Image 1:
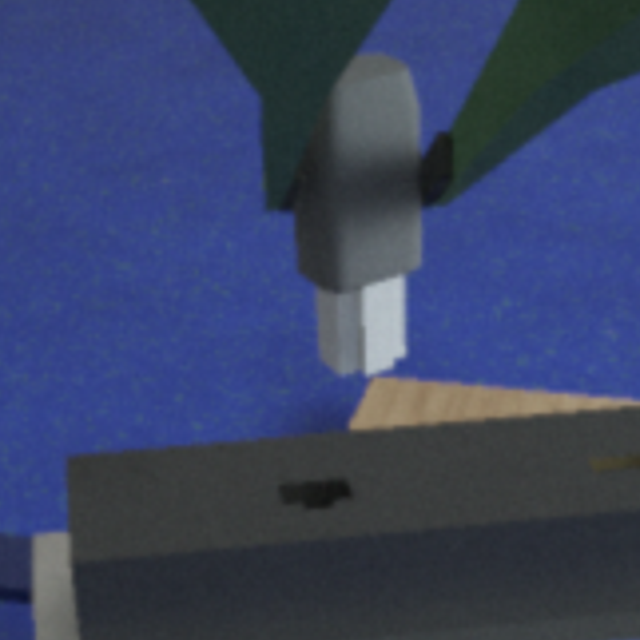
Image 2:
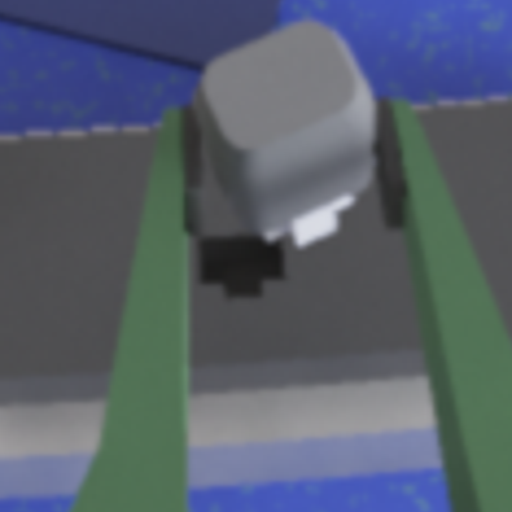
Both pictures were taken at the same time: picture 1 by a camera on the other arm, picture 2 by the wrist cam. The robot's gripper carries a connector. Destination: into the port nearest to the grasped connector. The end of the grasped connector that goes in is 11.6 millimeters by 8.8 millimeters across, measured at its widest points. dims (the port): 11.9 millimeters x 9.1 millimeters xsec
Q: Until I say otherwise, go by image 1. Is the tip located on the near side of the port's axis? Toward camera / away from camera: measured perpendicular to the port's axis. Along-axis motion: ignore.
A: No
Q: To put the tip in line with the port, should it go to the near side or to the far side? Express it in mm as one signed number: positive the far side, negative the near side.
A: -2.2
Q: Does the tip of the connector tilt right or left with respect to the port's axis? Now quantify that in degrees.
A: 3° right
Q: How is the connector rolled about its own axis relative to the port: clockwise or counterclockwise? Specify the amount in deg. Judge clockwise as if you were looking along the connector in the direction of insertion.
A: 20° counterclockwise
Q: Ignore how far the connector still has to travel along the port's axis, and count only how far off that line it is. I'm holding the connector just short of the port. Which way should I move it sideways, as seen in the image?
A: Left.
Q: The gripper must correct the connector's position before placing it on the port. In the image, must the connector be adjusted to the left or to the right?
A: To the left
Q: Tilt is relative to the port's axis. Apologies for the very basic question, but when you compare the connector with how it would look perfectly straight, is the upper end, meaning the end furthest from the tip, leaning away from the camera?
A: No
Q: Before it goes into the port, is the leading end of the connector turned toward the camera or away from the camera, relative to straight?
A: away
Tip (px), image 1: (362, 358)
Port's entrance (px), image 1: (314, 491)
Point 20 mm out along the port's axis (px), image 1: (314, 381)
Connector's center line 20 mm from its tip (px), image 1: (357, 238)
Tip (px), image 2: (298, 199)
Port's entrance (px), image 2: (240, 258)
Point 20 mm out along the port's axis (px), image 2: (237, 216)
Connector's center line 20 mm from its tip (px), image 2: (290, 153)
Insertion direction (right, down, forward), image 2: [0.04, 0.45, 0.89]
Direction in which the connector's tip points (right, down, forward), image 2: [0.09, 0.41, 0.91]
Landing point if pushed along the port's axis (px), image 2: (296, 248)
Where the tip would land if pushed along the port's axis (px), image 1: (360, 484)
